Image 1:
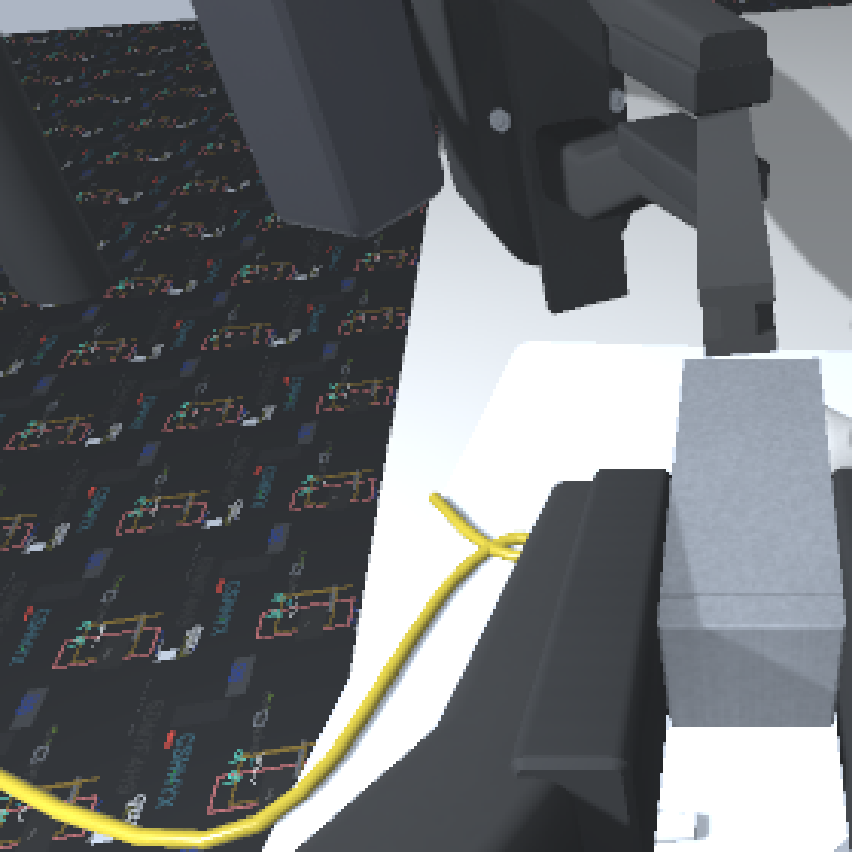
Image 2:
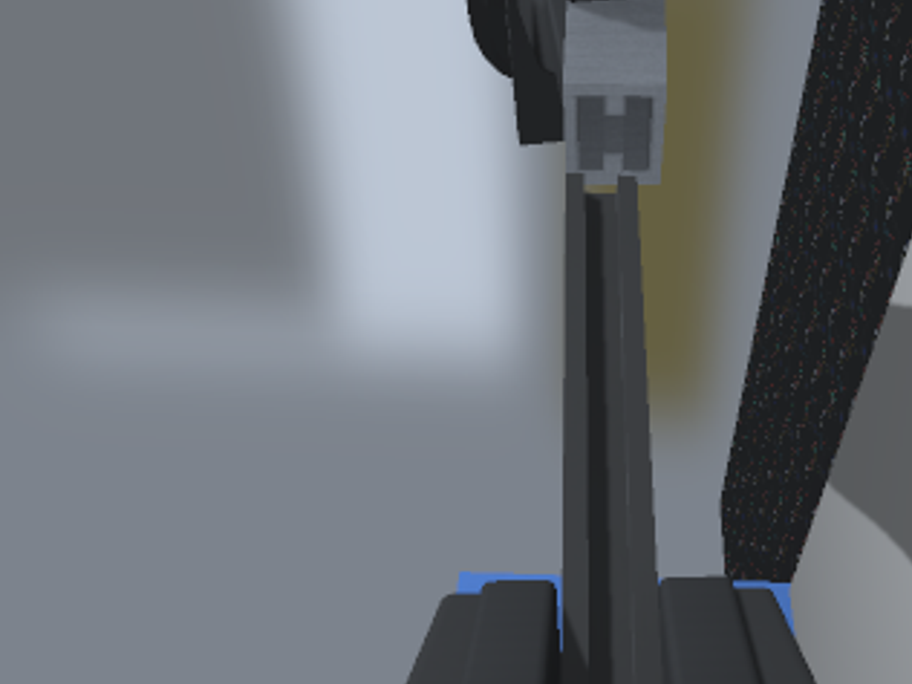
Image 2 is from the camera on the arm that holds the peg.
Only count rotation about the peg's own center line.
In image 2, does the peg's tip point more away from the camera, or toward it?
Away

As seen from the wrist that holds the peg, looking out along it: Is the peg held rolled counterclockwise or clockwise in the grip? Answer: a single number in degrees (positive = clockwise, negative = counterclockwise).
4
